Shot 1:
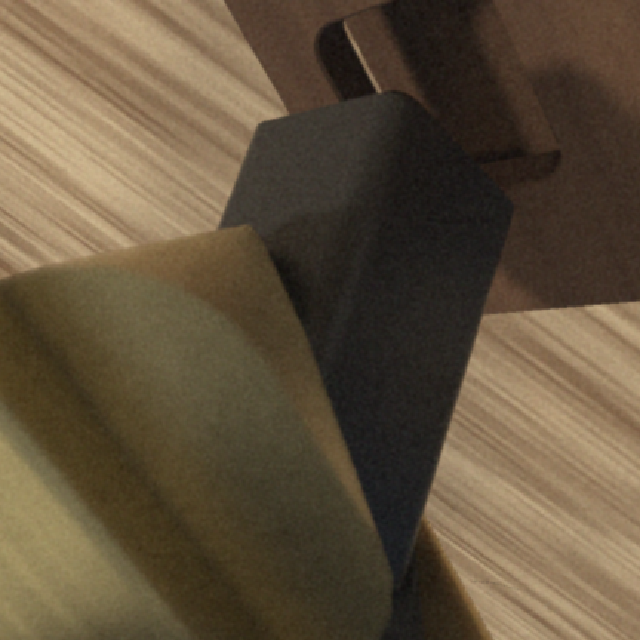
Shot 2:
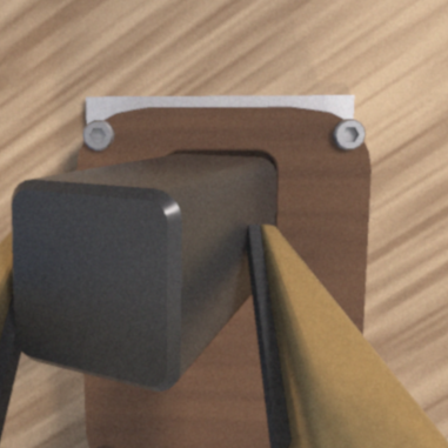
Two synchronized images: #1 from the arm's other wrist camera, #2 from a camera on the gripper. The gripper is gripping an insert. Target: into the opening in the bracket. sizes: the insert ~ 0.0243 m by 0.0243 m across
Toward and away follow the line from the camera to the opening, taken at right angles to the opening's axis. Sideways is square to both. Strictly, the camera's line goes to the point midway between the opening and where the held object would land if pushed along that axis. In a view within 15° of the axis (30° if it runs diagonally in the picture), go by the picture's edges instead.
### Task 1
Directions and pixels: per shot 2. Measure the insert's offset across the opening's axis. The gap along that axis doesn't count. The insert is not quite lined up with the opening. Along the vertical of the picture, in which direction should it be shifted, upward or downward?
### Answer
Downward
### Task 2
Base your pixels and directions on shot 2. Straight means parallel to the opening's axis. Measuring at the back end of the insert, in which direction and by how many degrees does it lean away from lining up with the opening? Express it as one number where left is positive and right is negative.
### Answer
+21°
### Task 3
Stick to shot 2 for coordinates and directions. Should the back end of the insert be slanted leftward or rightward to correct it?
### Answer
It should be slanted rightward.
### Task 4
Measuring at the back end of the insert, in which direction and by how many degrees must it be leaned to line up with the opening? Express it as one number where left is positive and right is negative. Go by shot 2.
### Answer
-21°
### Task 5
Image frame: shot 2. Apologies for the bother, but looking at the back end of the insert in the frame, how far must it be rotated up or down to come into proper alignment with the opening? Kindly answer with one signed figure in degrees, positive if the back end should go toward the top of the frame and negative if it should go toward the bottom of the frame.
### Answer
-2°
